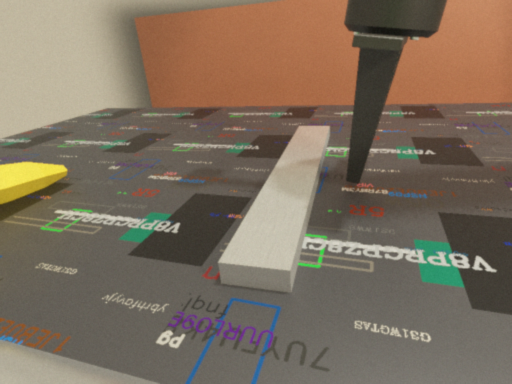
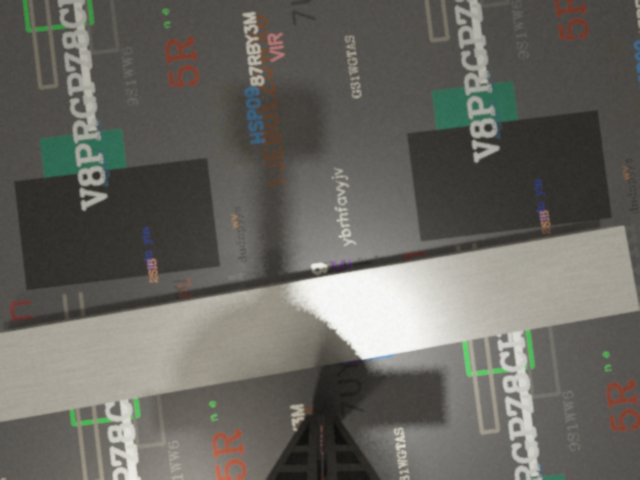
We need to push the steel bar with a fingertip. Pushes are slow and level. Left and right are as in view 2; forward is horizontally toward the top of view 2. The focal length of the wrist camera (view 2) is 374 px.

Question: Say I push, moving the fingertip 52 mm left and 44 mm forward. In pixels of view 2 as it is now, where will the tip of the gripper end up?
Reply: (202, 322)

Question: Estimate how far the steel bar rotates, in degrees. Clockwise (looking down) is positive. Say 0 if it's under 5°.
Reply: 12
